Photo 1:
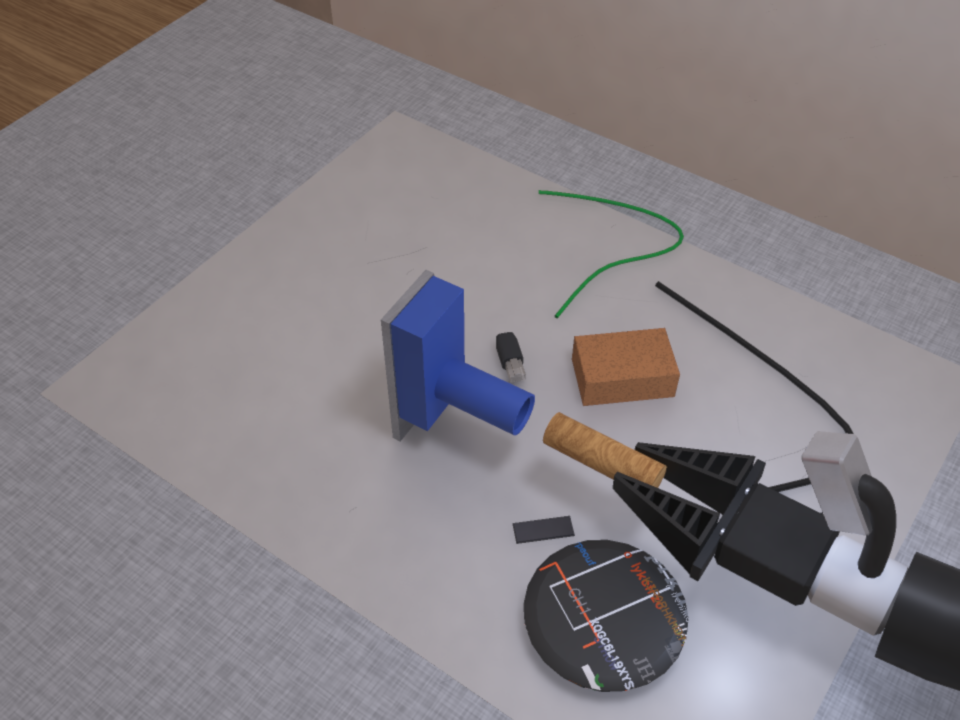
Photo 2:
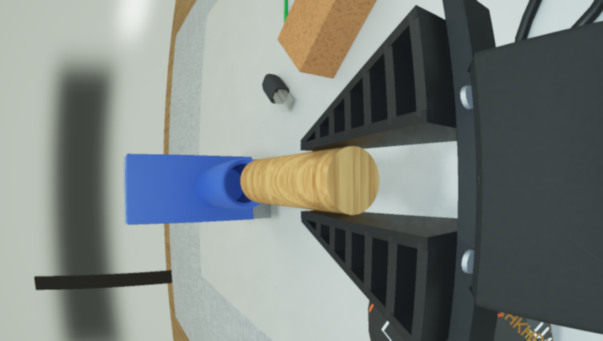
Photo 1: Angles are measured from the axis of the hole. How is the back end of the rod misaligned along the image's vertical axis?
Tilted down

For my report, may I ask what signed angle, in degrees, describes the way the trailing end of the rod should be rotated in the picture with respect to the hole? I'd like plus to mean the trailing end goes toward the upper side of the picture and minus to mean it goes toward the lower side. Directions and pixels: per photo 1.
+2°

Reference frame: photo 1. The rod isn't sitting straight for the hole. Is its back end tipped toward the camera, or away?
Toward

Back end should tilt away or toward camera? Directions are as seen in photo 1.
away
